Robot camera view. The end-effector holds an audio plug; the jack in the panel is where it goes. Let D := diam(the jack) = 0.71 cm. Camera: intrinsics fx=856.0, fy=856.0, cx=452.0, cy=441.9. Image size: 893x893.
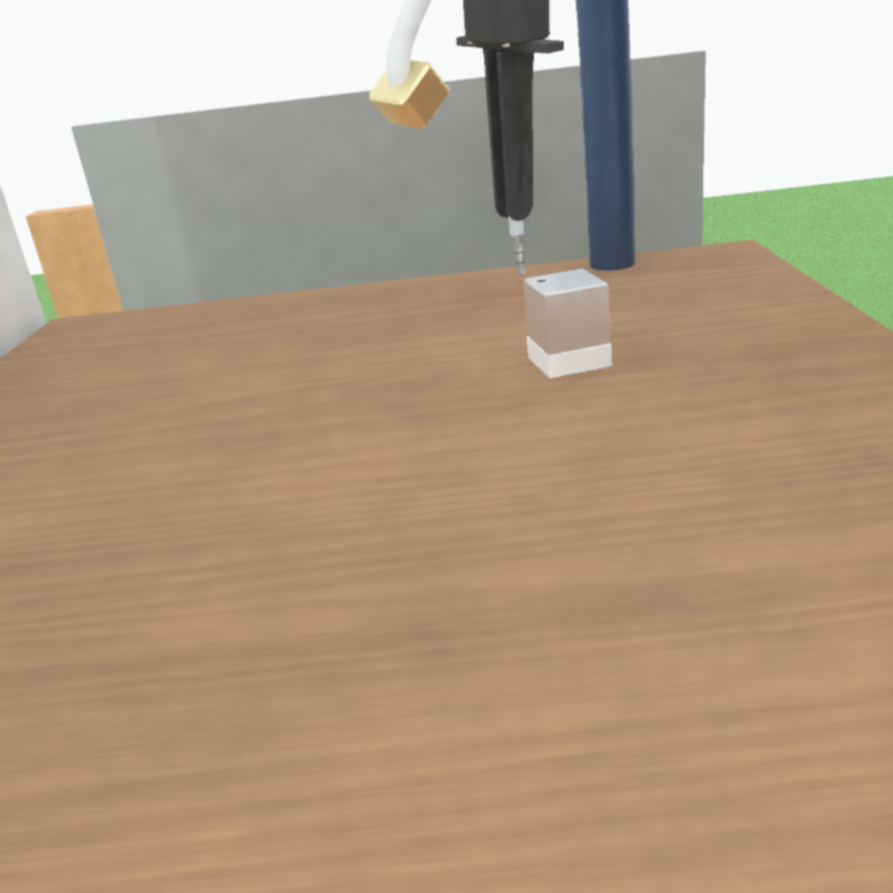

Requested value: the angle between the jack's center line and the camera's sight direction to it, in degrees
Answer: 74

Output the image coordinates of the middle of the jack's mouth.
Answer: [541, 280]

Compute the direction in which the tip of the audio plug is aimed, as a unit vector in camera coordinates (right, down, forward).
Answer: [0.13, 0.91, 0.40]

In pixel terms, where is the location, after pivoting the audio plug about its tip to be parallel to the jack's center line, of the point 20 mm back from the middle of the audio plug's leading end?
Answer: [519, 247]

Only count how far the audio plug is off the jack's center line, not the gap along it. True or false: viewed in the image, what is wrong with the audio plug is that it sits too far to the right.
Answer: False

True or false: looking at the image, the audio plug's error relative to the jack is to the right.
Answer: False

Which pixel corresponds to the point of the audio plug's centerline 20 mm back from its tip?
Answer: [518, 247]

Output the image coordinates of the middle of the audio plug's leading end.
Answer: [521, 274]

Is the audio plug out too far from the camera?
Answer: Yes

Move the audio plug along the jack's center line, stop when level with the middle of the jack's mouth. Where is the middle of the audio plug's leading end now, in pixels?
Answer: [521, 276]

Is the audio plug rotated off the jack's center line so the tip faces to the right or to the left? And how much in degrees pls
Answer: 1° right

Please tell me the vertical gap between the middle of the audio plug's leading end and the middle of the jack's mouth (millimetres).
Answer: 1.0
